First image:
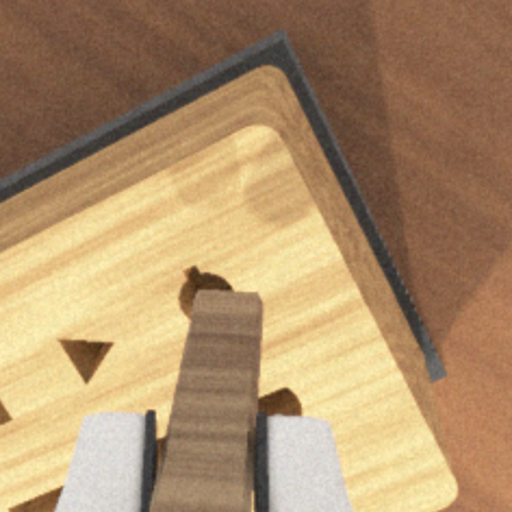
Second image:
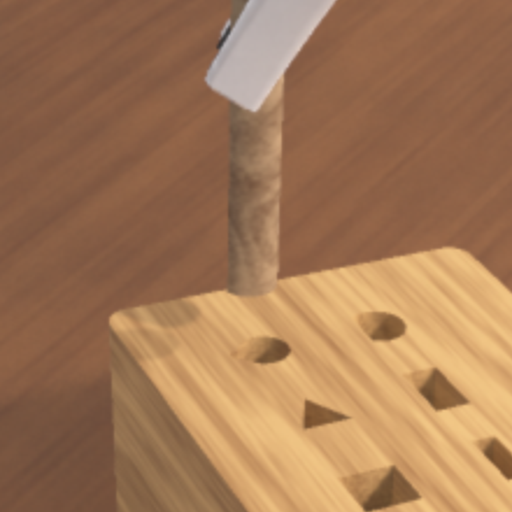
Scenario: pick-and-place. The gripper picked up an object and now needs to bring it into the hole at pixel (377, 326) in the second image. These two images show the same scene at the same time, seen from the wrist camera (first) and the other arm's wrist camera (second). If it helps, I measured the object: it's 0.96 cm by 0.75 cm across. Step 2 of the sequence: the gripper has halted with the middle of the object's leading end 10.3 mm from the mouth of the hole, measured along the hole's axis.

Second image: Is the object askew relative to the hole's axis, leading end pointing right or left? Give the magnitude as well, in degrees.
1° left

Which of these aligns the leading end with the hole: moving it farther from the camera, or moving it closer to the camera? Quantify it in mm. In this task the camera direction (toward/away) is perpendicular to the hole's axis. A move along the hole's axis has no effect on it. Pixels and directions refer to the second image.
5.1 mm farther

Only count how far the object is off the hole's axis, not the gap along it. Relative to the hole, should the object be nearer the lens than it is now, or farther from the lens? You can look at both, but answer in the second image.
Farther

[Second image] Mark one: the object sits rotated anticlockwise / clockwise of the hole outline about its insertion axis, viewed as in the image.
clockwise

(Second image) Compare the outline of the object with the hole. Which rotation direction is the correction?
Counterclockwise

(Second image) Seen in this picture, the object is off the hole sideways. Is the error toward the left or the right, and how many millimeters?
Toward the left, 21.4 mm

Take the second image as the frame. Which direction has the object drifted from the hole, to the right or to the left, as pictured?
It has drifted to the left.
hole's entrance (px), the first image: (270, 411)
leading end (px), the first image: (228, 309)
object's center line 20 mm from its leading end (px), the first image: (218, 379)
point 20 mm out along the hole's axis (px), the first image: (266, 484)
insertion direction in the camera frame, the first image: [0.11, -0.41, 0.91]
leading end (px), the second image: (247, 282)
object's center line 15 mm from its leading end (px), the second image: (248, 197)
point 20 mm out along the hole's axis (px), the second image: (382, 218)
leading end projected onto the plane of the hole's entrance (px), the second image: (246, 337)
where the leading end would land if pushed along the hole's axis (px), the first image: (232, 280)

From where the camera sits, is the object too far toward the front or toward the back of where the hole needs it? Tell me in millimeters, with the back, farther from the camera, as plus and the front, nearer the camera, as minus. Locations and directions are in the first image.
-20.7 mm

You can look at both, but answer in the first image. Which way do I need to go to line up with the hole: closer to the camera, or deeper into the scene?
Deeper into the scene.
